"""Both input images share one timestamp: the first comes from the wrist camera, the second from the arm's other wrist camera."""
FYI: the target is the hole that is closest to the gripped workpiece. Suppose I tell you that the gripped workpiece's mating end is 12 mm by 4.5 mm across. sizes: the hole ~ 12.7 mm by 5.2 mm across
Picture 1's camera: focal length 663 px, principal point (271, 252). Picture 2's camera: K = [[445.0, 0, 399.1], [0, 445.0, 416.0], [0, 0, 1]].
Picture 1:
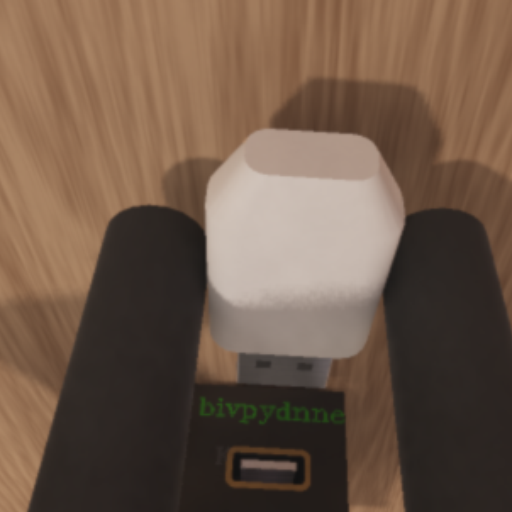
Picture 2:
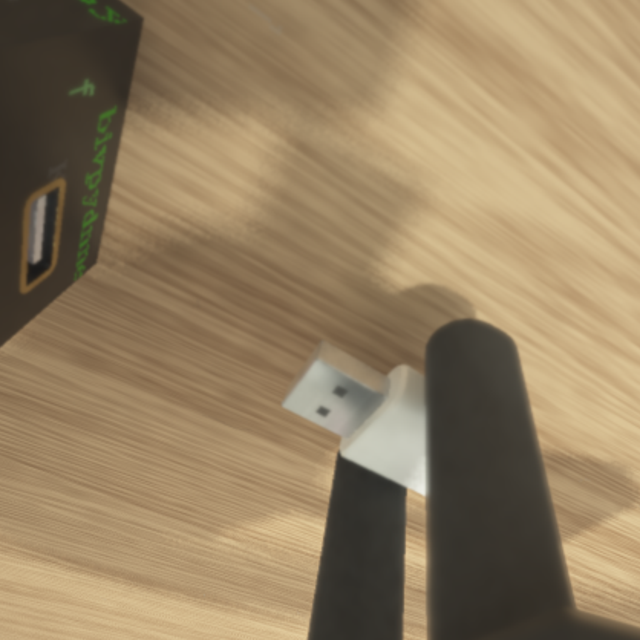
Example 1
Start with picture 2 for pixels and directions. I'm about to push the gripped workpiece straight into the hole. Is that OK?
Yes. It's lined up and straight, so guide it straight in.
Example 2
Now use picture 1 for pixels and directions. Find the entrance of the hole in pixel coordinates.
(268, 468)
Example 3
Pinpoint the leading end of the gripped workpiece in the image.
(281, 371)
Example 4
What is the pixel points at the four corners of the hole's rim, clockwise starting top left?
(233, 451), (304, 455), (304, 485), (231, 481)
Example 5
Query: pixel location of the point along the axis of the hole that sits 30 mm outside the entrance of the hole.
(279, 388)
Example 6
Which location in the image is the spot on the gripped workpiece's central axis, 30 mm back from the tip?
(301, 226)
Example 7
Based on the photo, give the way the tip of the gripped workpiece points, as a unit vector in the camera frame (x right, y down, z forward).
[-0.06, 0.62, 0.78]
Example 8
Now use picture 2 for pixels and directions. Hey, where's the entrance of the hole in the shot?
(41, 238)
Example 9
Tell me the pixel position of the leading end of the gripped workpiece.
(300, 373)
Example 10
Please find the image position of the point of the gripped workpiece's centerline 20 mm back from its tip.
(409, 432)
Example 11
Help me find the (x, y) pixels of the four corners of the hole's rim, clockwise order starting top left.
(30, 202), (60, 184), (51, 267), (24, 288)
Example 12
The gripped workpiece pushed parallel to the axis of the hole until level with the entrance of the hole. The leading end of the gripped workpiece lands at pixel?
(43, 237)
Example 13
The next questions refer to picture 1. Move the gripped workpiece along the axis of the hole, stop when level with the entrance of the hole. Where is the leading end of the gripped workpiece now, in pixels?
(268, 466)
